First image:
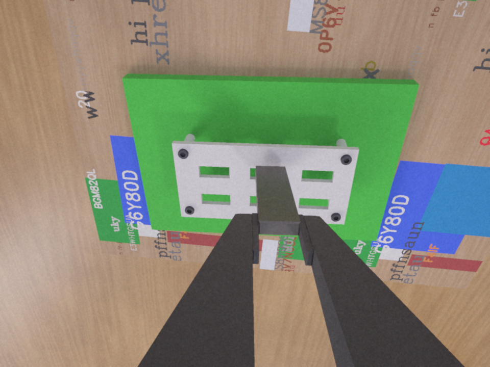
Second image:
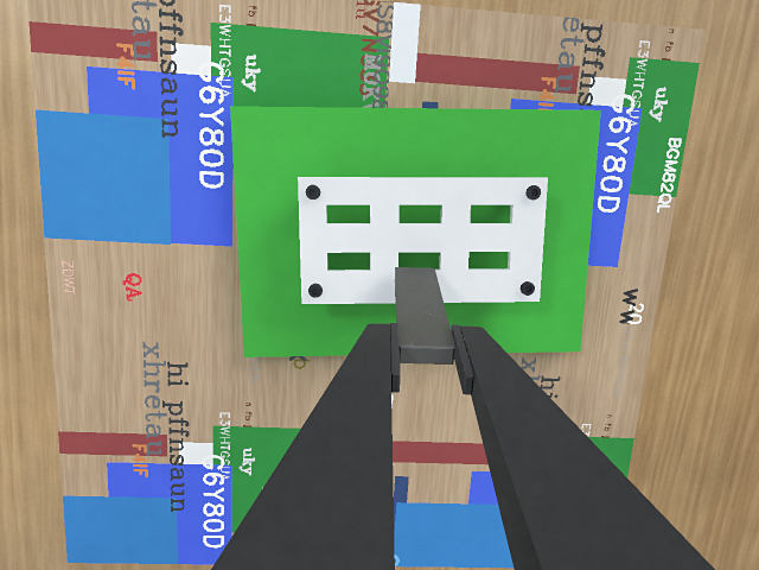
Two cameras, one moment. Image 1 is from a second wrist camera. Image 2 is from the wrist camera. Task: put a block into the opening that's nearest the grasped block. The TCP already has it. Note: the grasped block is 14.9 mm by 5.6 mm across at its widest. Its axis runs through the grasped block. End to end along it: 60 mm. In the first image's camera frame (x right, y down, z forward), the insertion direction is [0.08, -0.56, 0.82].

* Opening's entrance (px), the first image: (265, 174)
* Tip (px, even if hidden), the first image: (270, 170)
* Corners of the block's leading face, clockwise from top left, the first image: (256, 166), (283, 167), (283, 175), (256, 174)
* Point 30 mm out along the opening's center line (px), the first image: (263, 209)
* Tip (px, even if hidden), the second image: (414, 274)
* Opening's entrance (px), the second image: (419, 261)
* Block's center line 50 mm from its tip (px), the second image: (423, 337)
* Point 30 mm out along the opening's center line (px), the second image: (432, 274)
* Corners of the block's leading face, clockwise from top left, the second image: (396, 267), (433, 269), (432, 280), (396, 279)
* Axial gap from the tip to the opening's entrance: 3.4 mm
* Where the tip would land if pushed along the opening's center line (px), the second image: (413, 272)
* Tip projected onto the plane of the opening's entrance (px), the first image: (270, 167)
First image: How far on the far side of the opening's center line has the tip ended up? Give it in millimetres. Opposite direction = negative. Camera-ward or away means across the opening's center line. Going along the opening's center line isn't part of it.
-4.4
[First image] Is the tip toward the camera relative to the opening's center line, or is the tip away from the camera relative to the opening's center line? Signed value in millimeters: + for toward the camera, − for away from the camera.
4.4
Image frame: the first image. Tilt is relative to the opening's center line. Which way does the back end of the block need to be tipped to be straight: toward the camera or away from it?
The back end needs to be tipped away from the camera.
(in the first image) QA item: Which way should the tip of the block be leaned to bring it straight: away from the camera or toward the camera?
The tip should be leaned 11.6° toward the camera.
